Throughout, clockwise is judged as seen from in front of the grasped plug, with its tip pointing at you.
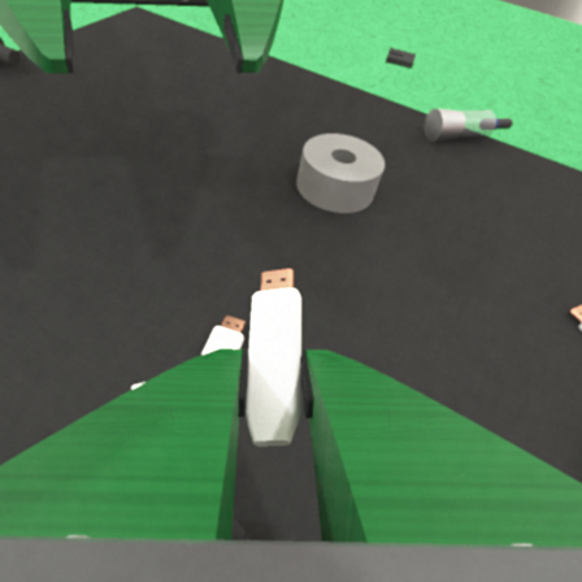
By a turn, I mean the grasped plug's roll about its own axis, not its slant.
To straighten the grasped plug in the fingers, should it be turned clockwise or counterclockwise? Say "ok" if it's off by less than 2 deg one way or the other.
counterclockwise
